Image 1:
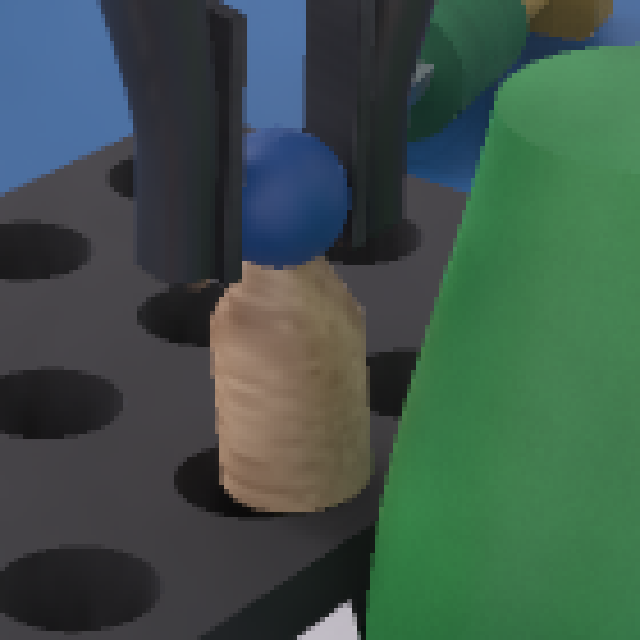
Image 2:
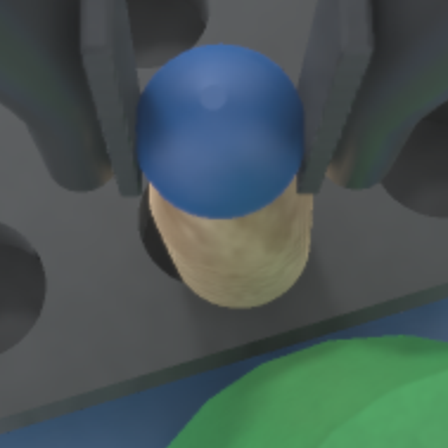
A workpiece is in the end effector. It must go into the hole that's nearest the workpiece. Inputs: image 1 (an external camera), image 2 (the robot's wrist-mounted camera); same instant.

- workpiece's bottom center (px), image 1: (297,475)
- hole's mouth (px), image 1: (253,479)
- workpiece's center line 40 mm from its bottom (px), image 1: (279,200)
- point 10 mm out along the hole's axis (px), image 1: (254,411)
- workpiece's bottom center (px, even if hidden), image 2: (240,241)
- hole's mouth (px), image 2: (210,218)
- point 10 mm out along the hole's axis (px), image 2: (211,195)
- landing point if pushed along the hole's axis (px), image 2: (240,243)
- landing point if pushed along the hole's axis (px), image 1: (297,482)

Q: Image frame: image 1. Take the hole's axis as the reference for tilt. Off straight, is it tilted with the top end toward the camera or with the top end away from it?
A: Top toward

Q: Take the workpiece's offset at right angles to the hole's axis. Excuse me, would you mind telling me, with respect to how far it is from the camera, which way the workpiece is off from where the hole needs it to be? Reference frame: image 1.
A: Too near the camera

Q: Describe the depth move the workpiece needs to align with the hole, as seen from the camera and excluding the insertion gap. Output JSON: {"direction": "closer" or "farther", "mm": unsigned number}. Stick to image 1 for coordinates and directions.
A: {"direction": "farther", "mm": 0.6}

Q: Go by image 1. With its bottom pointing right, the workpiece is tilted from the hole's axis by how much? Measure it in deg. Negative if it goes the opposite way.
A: 4

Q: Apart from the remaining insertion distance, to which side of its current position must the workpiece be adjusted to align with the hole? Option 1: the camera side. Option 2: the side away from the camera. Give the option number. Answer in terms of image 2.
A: 2

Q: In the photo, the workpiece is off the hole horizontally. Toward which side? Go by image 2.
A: The right side

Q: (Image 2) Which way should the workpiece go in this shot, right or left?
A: It should go left.
